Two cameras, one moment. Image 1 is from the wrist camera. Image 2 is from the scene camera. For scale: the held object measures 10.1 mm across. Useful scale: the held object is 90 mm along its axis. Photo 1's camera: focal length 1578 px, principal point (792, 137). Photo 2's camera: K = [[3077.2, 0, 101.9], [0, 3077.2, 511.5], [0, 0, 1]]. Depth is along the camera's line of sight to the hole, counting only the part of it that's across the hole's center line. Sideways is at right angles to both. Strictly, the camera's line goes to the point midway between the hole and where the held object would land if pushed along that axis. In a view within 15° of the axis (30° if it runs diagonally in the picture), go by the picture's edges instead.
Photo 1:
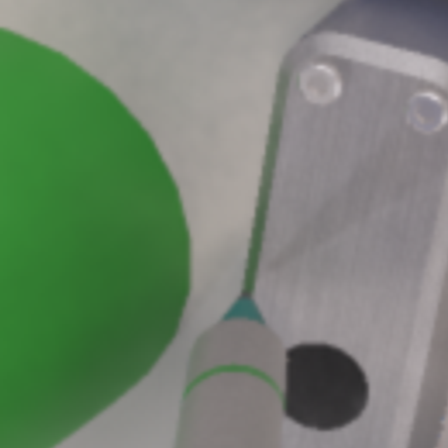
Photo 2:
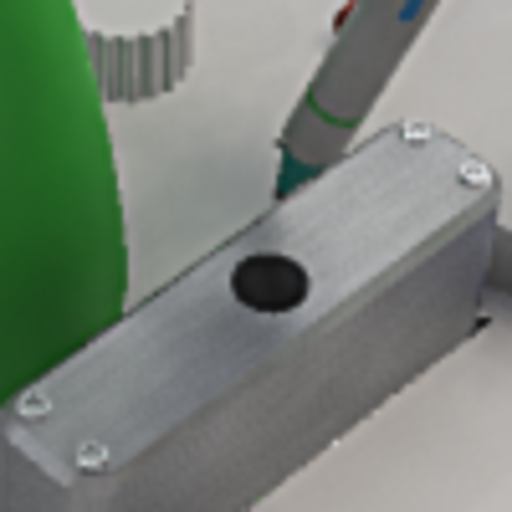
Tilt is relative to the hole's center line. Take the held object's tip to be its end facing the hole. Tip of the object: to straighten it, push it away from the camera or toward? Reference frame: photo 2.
Toward

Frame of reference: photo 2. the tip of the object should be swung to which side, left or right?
right

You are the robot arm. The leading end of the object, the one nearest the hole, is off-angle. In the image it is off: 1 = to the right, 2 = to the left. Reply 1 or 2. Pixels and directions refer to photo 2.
2

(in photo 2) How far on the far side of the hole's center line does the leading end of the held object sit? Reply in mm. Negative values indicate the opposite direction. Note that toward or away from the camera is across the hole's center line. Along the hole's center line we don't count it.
+15.1

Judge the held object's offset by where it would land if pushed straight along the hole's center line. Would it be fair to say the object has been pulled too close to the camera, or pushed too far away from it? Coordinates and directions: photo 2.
pushed

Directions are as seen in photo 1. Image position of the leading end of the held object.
(246, 294)

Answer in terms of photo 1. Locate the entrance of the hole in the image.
(319, 386)

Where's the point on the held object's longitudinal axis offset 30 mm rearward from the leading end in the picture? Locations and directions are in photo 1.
(231, 417)

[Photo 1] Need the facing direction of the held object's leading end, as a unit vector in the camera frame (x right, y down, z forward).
[-0.27, -0.33, 0.91]

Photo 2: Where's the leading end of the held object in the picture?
(276, 200)

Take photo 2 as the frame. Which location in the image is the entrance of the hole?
(270, 282)

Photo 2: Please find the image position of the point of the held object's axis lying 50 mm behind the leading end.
(392, 10)

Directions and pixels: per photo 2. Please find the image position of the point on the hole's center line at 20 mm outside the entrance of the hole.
(280, 194)

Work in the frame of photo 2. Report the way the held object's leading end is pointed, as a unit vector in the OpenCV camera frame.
[-0.28, 0.45, 0.85]

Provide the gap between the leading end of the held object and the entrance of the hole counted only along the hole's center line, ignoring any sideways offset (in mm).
2.2 mm

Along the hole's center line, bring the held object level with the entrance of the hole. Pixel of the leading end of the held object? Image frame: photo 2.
(274, 209)

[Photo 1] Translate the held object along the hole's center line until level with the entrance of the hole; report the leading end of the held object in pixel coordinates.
(252, 286)

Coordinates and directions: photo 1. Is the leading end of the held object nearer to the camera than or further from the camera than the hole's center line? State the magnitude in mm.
nearer, 7.0 mm

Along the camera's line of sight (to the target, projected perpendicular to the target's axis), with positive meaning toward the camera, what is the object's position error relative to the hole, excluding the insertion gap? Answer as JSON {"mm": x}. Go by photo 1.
{"mm": 7.0}
